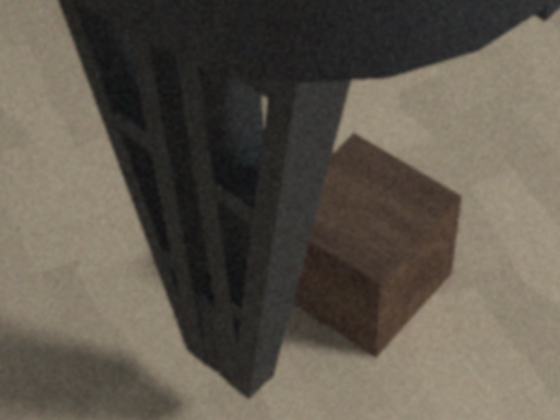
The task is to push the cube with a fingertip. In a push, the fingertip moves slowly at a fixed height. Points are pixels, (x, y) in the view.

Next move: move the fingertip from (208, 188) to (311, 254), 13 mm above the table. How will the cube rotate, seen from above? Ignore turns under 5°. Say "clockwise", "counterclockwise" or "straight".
counterclockwise
